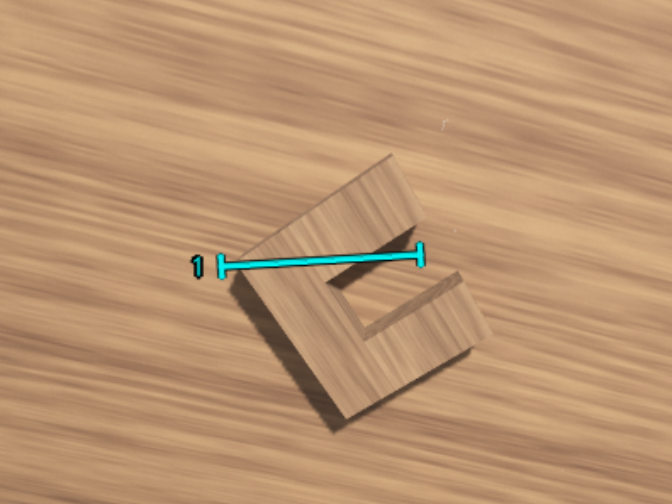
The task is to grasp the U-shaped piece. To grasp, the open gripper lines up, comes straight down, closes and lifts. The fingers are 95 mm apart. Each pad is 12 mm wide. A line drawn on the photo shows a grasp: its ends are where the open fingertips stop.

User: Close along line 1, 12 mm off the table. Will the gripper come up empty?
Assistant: No.
